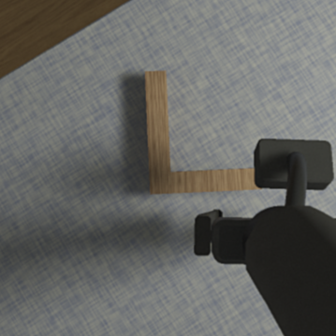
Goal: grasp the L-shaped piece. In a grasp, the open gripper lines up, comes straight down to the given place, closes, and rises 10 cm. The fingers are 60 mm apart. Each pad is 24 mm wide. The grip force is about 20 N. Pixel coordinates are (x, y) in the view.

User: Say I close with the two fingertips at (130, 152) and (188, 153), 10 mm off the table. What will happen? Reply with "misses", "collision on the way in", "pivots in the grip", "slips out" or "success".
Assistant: success
